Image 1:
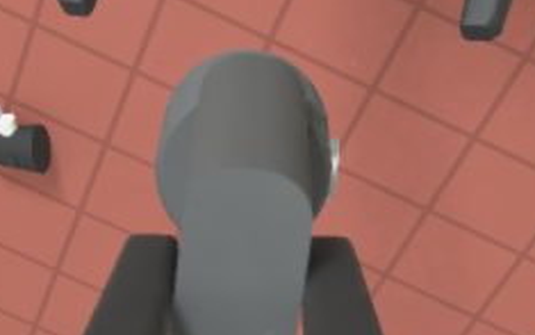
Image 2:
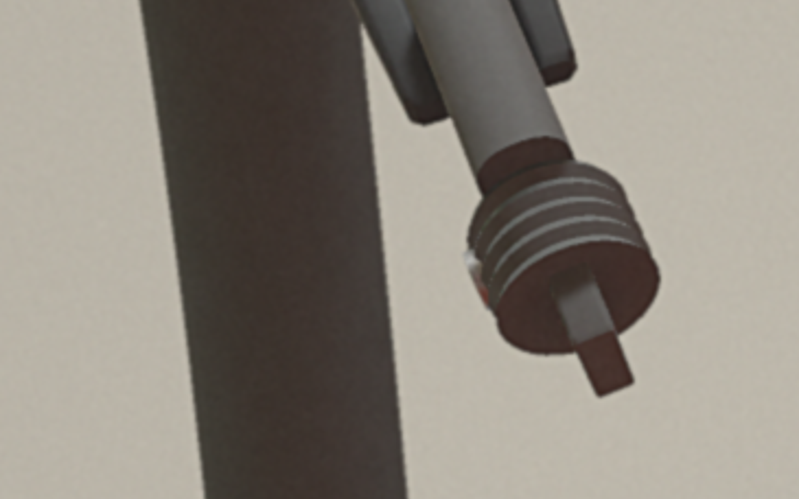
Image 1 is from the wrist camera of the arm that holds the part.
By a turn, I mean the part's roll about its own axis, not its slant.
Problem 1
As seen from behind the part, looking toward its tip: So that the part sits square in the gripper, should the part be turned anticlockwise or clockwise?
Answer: anticlockwise

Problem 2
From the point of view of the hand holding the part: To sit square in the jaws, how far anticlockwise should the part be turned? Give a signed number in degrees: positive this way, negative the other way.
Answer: 6.1

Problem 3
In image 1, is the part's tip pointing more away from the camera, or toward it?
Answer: away
